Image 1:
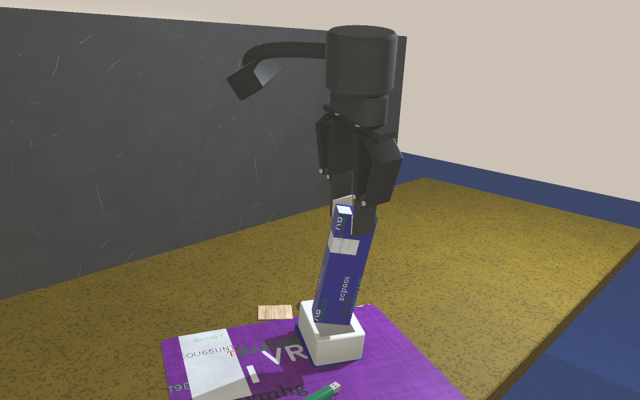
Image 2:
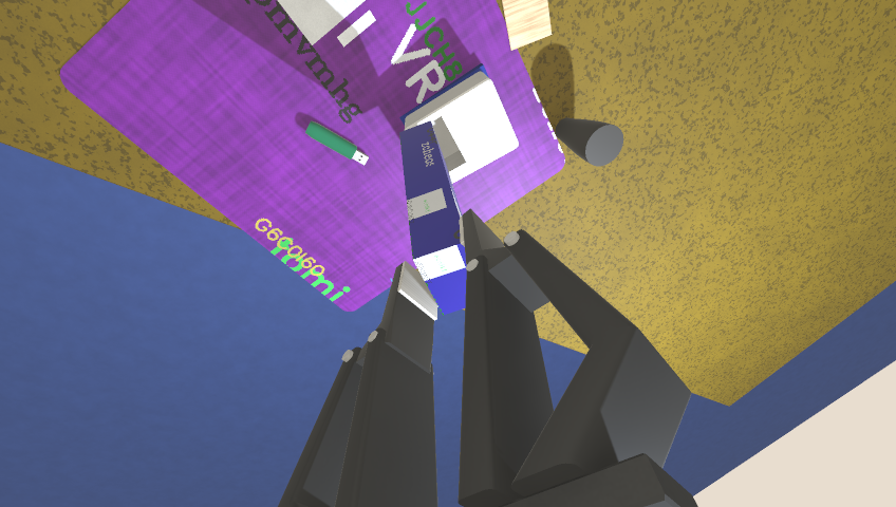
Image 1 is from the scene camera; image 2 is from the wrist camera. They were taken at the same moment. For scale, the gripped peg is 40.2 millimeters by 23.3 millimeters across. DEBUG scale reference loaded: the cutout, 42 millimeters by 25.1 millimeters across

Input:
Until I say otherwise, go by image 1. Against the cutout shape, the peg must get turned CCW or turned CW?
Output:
CCW

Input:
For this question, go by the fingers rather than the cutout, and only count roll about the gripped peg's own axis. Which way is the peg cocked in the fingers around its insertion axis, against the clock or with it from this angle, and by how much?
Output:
With the clock, 24°

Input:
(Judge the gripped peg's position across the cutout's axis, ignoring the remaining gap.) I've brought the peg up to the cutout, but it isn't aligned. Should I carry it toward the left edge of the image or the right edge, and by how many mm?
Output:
The right edge, 6.5 mm

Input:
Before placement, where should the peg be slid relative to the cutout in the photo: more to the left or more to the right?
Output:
It should be slid more to the right.

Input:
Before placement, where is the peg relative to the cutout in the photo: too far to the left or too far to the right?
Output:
It's too far to the left.

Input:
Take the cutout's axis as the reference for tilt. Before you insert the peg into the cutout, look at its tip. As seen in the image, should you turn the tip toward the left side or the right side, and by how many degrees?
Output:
The right side, 6 degrees

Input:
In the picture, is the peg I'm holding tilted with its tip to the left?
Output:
Yes

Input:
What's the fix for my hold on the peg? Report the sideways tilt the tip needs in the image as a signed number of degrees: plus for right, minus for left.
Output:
6°

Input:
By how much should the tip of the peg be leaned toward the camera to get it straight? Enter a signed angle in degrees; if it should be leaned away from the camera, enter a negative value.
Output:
-3°

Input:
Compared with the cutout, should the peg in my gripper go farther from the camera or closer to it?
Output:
It should go farther from the camera.

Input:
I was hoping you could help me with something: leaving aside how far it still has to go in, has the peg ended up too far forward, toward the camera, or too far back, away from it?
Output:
forward

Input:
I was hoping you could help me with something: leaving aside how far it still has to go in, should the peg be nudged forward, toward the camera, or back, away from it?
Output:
back
